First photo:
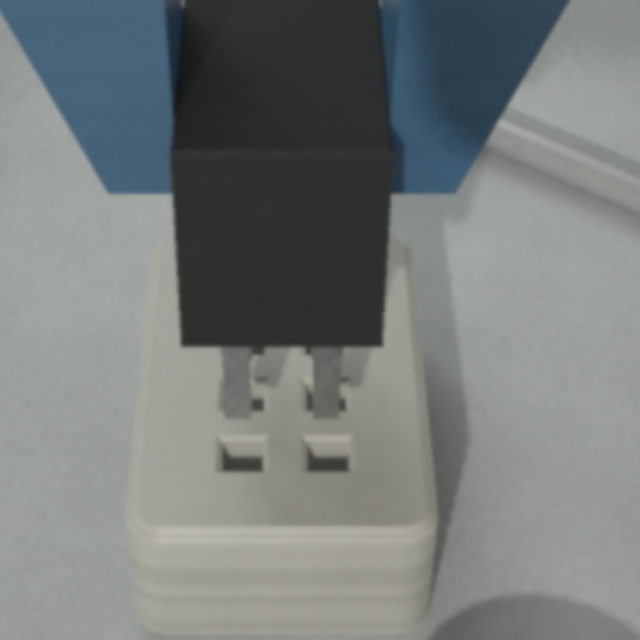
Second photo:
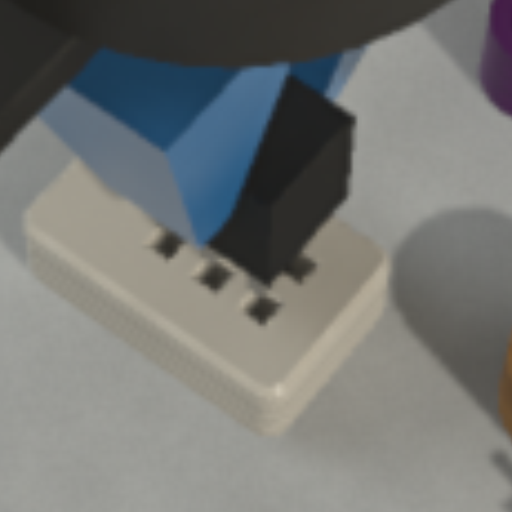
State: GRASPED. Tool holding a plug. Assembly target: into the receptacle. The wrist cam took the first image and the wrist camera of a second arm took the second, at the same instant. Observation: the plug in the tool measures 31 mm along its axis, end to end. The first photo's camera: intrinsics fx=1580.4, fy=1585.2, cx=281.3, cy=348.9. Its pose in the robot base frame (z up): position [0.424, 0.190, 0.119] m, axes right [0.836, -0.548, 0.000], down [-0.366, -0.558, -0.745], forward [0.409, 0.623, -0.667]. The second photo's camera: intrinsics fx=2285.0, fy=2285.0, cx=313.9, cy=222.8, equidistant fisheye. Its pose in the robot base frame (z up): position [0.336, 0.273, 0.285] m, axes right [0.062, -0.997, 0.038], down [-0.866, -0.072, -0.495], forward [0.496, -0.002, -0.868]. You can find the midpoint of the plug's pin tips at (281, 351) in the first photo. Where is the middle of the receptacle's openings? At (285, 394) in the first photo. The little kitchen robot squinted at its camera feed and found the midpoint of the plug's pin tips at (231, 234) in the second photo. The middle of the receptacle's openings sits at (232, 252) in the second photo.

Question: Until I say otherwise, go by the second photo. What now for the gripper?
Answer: It's lined up and straight, so guide it straight in.
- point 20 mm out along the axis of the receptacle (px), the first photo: (285, 229)
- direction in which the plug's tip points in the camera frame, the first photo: [0.00, 0.75, 0.66]
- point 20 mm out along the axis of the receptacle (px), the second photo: (233, 177)
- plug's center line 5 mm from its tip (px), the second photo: (231, 215)
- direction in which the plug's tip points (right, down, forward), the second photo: [-0.03, 0.50, 0.87]
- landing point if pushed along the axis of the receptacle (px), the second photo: (230, 254)
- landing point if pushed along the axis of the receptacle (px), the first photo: (281, 394)
